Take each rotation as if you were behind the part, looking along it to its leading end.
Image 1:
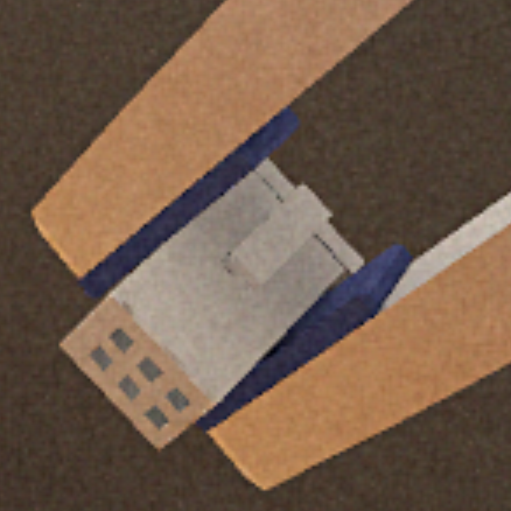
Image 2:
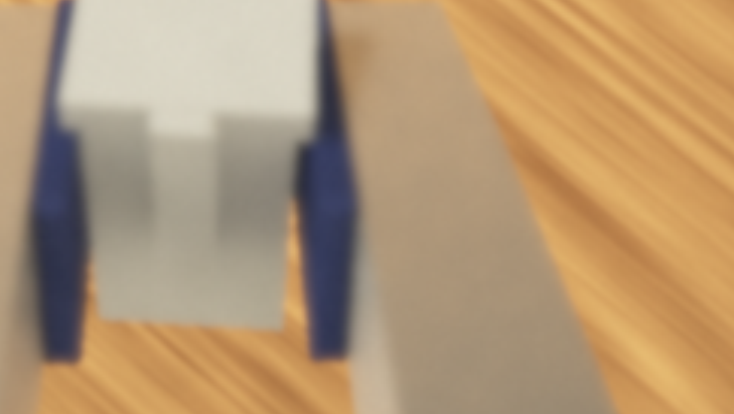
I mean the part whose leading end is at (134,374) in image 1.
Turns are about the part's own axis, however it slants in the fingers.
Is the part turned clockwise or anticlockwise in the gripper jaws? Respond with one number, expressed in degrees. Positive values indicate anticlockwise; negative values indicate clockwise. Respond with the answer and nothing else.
-5
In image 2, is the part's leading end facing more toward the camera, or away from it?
Away
